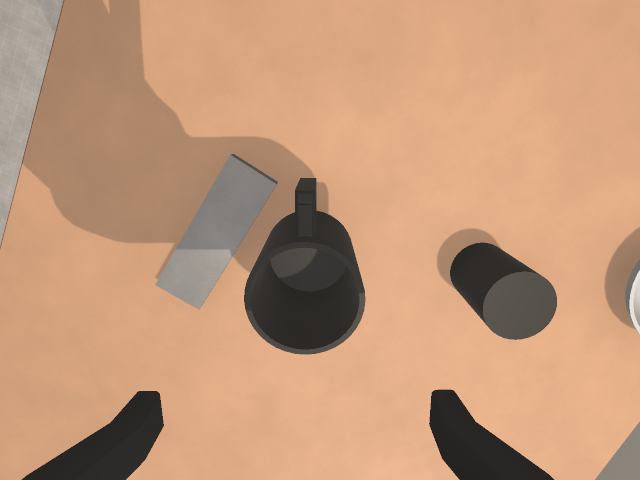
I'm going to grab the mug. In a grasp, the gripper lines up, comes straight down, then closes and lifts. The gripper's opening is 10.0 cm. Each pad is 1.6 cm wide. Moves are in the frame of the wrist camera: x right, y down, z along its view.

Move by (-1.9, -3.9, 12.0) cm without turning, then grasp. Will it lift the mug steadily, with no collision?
No

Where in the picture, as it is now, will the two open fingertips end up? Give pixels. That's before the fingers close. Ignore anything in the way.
(203, 276) and (353, 275)
